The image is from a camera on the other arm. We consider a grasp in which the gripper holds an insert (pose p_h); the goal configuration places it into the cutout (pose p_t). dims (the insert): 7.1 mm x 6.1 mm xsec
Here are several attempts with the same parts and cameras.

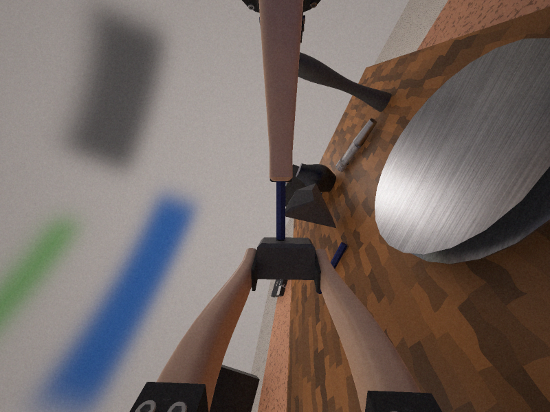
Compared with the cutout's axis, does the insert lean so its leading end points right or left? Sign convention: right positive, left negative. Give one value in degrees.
0
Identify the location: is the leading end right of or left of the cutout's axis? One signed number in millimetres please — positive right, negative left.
0.0
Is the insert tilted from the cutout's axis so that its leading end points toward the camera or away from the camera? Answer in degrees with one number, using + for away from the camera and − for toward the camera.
0
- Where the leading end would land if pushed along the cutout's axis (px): (280, 240)
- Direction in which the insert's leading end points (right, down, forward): [0.00, 1.00, 0.05]

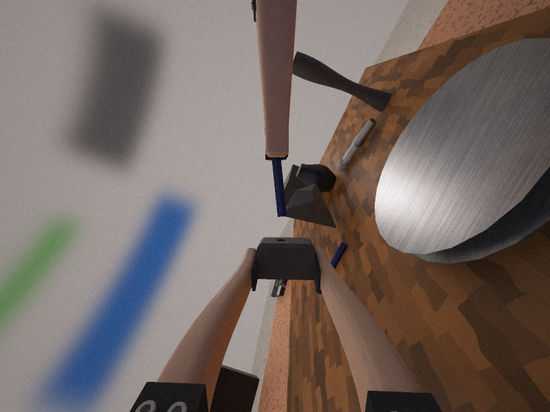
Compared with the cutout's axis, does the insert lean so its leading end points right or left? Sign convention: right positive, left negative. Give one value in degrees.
6
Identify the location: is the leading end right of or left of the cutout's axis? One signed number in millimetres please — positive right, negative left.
0.9
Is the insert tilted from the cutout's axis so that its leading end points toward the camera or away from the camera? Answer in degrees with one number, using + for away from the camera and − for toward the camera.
-4
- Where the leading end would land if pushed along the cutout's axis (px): (282, 241)
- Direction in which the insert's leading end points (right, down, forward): [0.10, 0.99, -0.01]

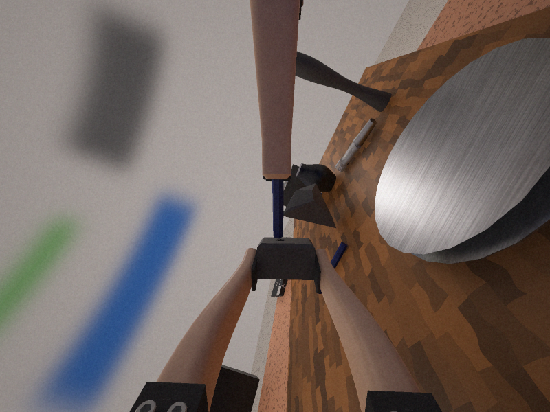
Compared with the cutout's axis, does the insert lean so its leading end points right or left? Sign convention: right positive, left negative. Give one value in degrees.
0
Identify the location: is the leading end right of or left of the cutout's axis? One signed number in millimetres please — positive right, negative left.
-1.8
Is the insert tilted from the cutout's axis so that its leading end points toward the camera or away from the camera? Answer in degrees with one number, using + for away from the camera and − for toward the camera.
26
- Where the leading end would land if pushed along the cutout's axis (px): (278, 242)
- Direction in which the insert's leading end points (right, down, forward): [0.01, 0.87, 0.49]

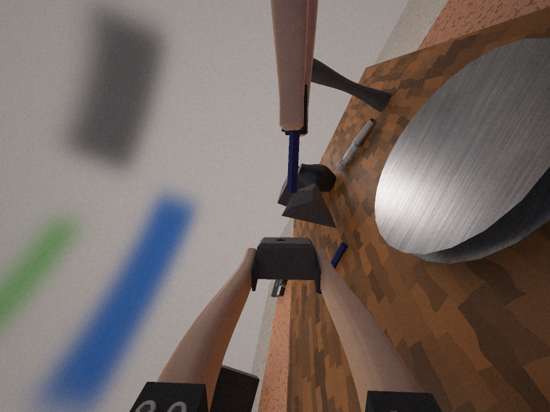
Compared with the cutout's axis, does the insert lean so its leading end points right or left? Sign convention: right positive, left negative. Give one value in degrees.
-2
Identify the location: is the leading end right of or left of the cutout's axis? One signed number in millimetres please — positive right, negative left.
7.5
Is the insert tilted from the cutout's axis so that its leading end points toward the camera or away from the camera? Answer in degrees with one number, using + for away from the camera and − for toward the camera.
5
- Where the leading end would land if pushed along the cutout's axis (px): (291, 240)
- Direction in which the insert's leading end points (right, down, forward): [-0.03, 0.99, 0.15]

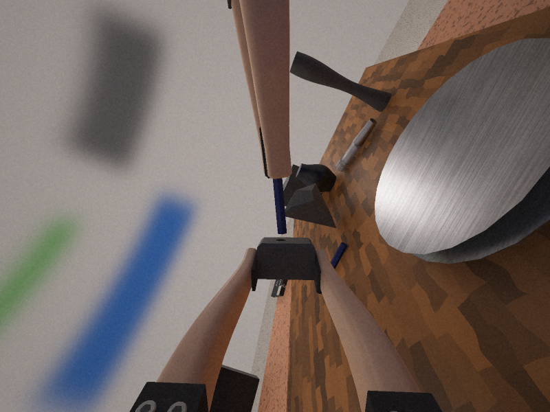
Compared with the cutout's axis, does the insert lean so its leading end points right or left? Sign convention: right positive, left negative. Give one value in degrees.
5
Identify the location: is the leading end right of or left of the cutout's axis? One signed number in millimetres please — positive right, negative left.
1.0
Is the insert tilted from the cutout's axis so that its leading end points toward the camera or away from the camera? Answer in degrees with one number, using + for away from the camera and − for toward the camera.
9
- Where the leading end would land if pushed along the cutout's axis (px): (282, 239)
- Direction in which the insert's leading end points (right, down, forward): [0.09, 0.97, 0.21]

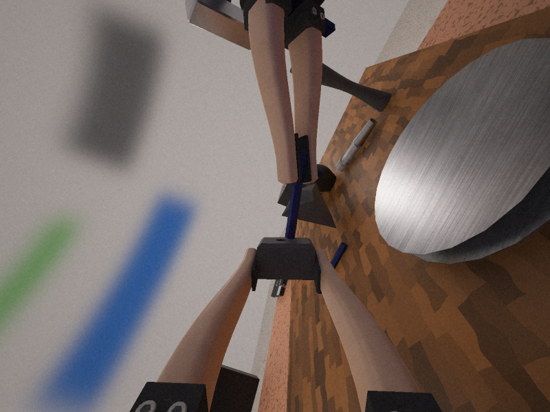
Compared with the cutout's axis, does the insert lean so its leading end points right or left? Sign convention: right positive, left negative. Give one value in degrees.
-7
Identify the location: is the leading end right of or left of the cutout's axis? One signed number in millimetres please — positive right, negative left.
6.2
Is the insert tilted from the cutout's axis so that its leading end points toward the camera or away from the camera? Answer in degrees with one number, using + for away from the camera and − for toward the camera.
5
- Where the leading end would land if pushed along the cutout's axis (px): (289, 238)
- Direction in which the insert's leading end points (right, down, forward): [-0.13, 0.98, 0.15]

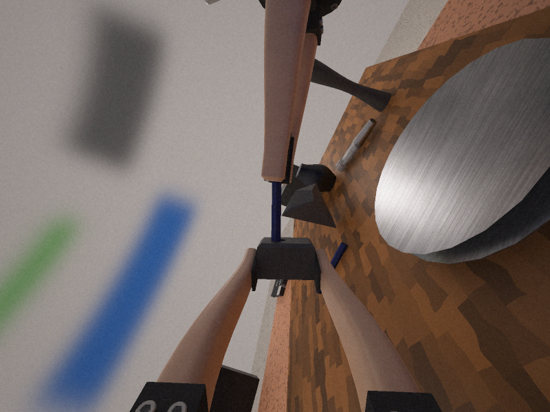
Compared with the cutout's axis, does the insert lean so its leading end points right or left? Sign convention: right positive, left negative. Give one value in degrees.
-1
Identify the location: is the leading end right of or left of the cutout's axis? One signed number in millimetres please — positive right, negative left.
-3.3
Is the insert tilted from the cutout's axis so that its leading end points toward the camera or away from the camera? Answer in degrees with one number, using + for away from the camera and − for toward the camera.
-1
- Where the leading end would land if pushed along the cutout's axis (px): (275, 241)
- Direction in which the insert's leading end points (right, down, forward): [-0.01, 1.00, 0.04]
